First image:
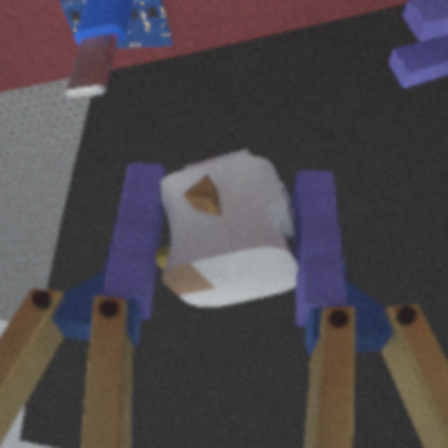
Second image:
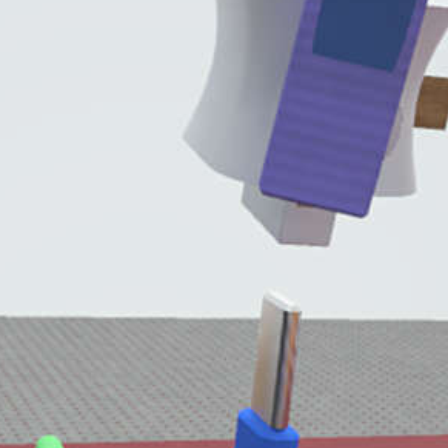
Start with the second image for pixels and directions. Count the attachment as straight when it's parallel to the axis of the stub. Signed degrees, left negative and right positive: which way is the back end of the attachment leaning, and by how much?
+4.8°
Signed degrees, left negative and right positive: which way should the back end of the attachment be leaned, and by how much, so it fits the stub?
-4.8°
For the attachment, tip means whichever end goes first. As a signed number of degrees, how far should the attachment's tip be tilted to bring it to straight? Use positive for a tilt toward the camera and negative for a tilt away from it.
+8.6°
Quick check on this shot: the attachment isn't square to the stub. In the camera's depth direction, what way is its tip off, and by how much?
Away from the camera, 8.6°
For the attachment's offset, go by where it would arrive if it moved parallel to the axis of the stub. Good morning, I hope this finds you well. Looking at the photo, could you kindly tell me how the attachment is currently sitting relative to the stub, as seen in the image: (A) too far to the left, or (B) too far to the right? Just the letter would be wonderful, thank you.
A
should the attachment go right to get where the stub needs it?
yes
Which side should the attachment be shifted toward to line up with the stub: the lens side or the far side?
the far side
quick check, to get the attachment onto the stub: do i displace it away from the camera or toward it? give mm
away from the camera, 41.7 mm
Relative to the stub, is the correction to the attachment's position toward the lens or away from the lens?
Away from the lens
